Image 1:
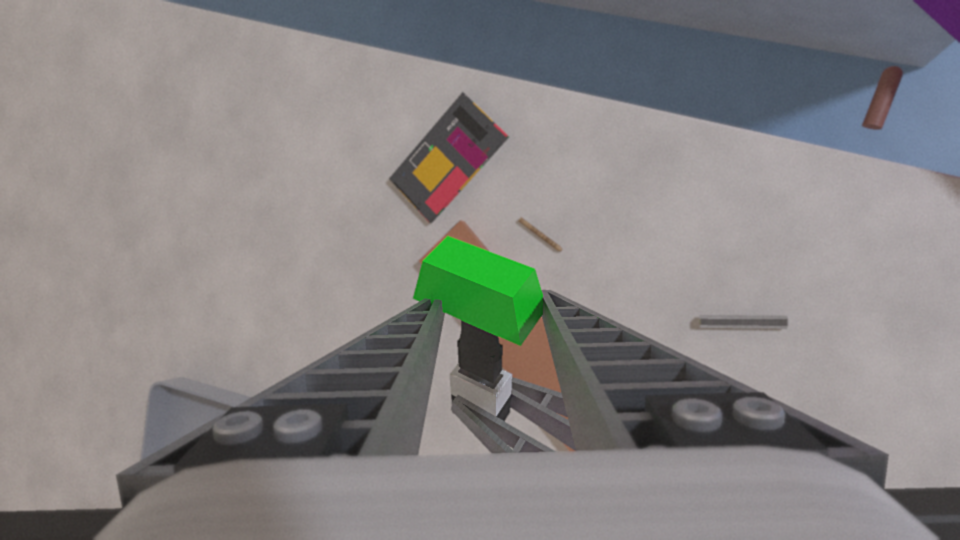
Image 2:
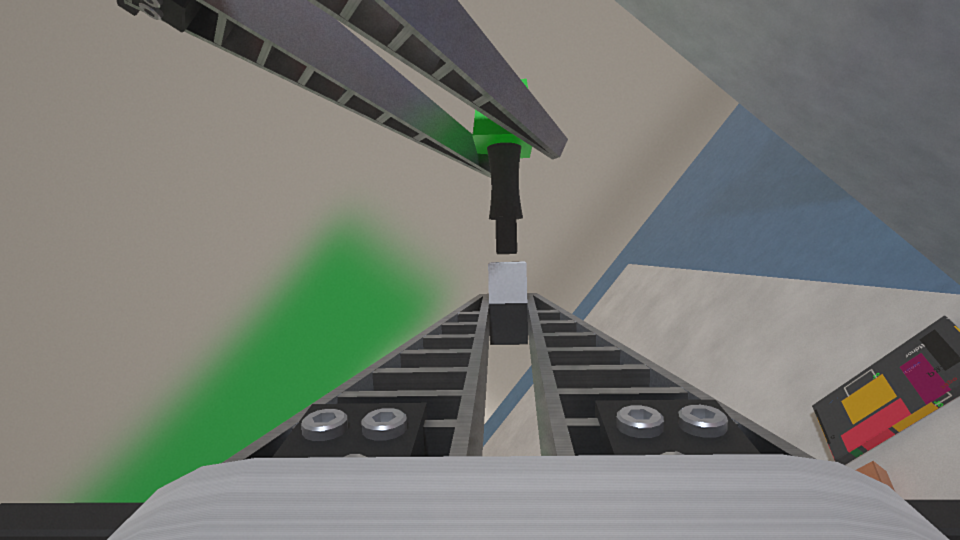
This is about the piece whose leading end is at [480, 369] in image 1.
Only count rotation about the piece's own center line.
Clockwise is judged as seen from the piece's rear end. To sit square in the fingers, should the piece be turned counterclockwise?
Yes
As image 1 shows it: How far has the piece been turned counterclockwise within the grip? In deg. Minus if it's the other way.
-31
